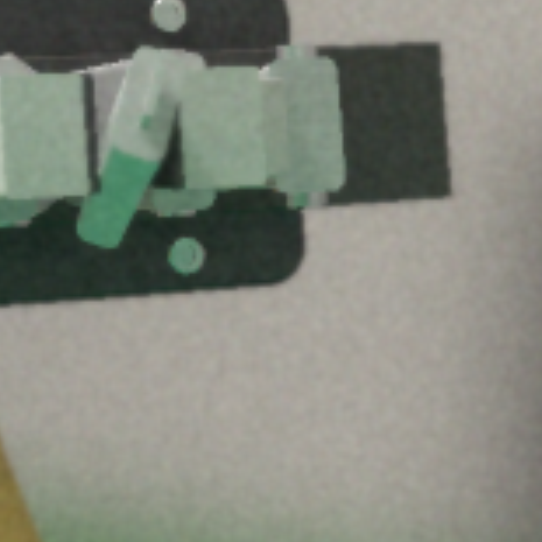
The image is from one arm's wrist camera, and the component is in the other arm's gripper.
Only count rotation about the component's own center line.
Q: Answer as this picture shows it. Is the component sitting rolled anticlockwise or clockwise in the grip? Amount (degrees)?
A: Clockwise, 21 degrees
